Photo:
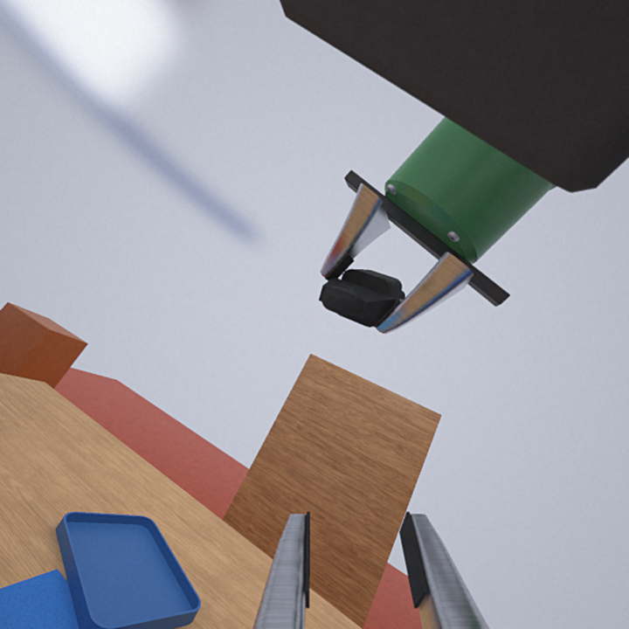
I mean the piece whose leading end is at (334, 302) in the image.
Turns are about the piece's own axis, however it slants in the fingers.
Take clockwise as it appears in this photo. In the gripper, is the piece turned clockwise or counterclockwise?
Counterclockwise
